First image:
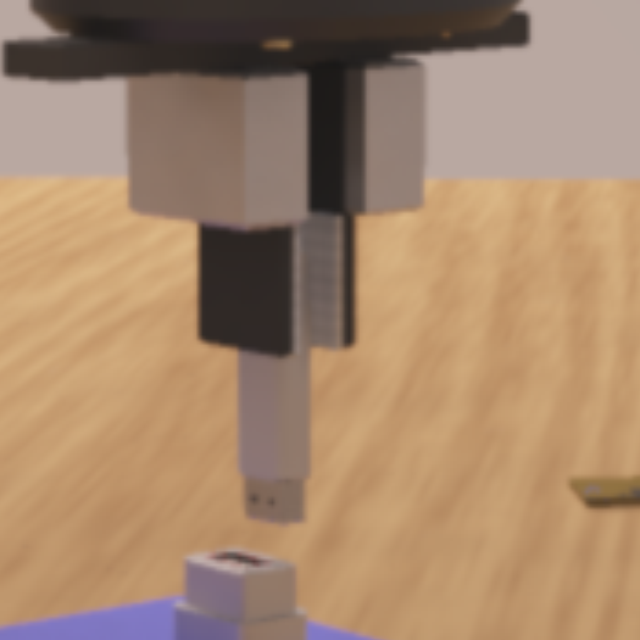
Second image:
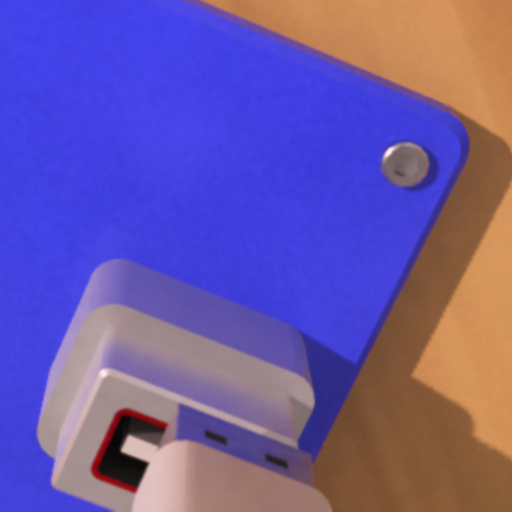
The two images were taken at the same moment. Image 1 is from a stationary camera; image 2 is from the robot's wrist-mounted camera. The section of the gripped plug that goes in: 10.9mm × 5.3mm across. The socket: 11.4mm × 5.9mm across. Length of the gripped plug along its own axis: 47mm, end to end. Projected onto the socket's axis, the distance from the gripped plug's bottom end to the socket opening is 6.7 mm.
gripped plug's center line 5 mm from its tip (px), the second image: (232, 489)
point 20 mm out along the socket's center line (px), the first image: (238, 446)
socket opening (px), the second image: (174, 467)
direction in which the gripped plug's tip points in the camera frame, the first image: [0.02, 0.98, 0.17]
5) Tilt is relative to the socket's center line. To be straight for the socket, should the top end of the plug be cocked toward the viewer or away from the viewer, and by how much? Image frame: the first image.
Toward the viewer, 2.0°
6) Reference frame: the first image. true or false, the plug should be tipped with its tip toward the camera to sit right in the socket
false
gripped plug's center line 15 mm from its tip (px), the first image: (274, 433)
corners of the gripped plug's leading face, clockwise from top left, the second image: (178, 400), (311, 452), (283, 511), (151, 460)
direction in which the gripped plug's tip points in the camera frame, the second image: [0.02, -0.24, 0.97]
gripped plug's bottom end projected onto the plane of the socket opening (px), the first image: (275, 557)
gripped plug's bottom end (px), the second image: (231, 456)
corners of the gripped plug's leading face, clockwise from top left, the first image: (243, 517), (267, 513), (306, 521), (283, 525)
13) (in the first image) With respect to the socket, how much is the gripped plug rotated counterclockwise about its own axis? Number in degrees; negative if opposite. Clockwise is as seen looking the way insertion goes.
+0.8
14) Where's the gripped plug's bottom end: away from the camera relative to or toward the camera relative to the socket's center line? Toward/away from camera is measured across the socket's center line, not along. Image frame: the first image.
away
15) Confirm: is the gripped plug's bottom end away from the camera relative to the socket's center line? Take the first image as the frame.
yes
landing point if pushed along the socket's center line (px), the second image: (229, 414)
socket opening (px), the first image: (239, 559)
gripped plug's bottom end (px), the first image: (275, 519)
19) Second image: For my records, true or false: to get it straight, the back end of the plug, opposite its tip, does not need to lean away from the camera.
False
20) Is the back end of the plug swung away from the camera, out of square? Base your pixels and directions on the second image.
No
